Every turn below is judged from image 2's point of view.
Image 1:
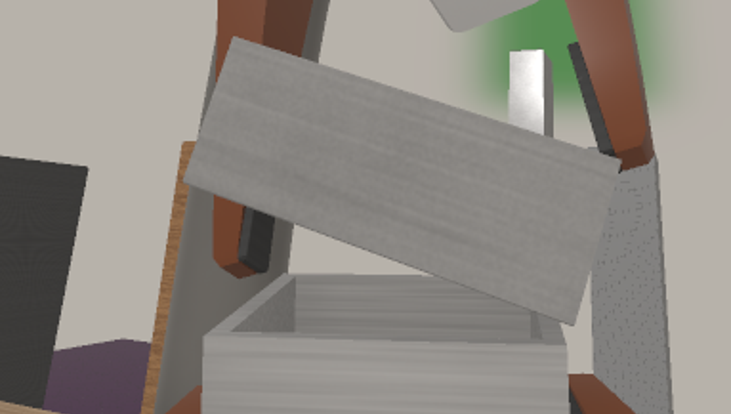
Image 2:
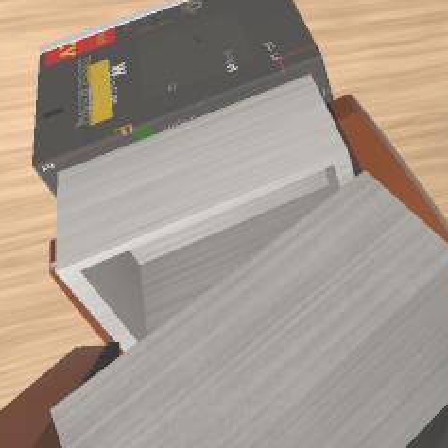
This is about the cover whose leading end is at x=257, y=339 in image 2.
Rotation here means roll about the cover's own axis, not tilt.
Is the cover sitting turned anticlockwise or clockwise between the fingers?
anticlockwise
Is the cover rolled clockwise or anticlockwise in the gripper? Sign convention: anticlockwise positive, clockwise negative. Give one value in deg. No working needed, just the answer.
12.5
